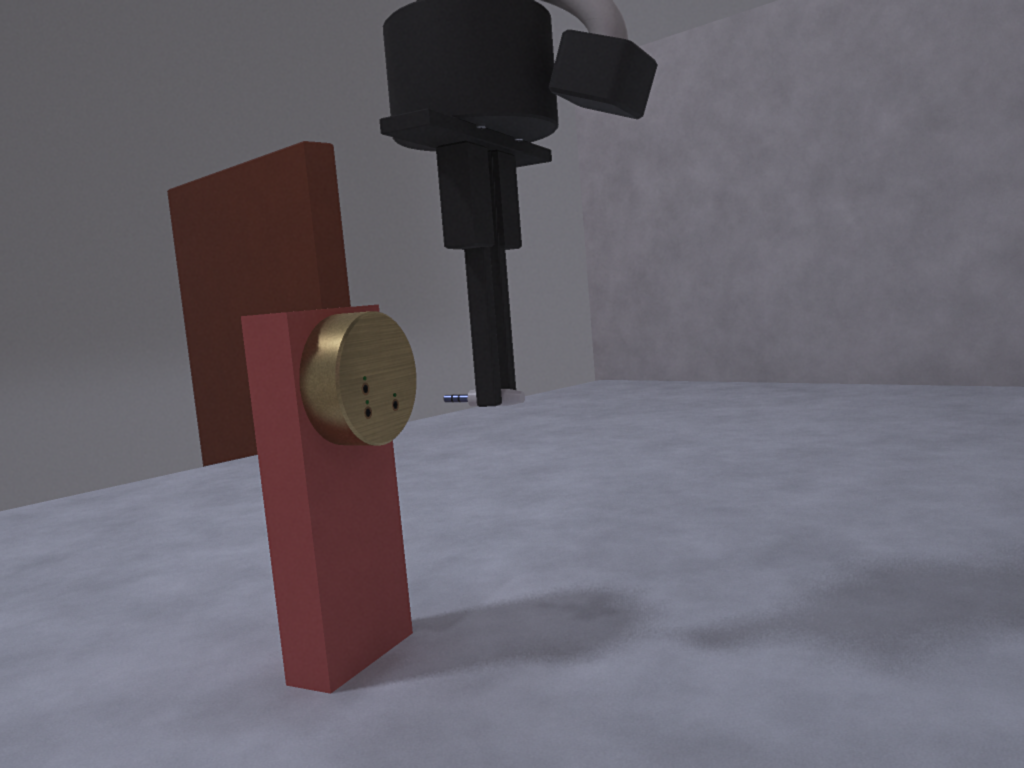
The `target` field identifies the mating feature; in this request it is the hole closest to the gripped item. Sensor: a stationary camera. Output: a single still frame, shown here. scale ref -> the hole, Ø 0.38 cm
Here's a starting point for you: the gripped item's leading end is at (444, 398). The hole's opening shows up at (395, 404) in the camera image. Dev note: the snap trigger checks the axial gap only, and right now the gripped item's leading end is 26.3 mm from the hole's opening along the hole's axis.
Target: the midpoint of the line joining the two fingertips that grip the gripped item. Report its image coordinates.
(497, 403)
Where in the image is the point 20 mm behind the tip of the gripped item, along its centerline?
(483, 397)
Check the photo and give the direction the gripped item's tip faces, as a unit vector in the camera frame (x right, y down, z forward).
[-0.89, 0.03, 0.45]
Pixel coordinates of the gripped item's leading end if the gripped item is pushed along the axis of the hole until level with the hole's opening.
(396, 399)
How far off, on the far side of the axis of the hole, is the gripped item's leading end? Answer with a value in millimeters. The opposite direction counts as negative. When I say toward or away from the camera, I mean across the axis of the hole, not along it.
1.0
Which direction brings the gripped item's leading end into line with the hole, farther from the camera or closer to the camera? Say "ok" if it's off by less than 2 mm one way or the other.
ok
